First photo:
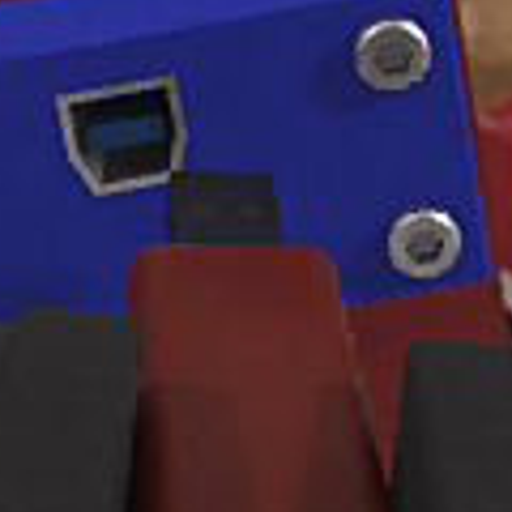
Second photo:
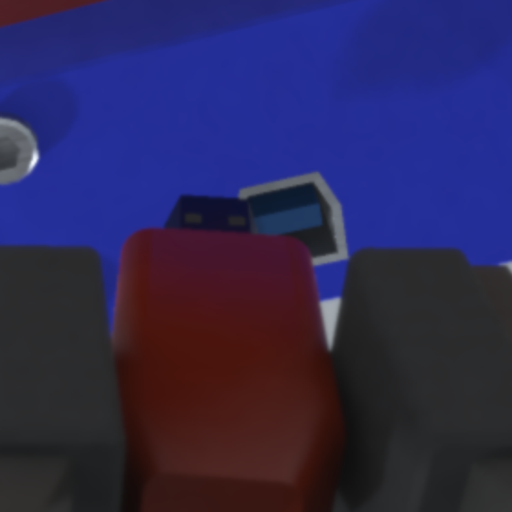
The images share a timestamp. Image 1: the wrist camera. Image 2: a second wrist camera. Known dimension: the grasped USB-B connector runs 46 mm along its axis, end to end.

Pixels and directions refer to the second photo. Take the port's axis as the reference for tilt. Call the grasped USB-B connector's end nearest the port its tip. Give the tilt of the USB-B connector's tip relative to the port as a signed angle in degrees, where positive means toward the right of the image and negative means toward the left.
+3°
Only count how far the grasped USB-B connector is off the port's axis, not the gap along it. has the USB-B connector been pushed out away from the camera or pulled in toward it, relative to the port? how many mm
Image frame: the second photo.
pulled in toward the camera, 4.8 mm
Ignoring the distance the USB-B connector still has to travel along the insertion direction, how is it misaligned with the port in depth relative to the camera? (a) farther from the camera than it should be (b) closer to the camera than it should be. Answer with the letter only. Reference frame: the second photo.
b
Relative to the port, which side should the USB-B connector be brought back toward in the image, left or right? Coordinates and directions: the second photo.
Right
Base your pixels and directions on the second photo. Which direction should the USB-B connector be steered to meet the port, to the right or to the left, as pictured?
It should be steered to the right.
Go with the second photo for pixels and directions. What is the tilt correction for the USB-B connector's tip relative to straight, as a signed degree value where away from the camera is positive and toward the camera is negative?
-7°
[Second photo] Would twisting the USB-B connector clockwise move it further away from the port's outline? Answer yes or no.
Yes
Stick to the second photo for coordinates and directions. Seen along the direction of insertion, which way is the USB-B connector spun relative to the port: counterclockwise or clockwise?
It's spun clockwise.
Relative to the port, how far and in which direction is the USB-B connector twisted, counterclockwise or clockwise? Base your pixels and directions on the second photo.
It's twisted 16° clockwise.
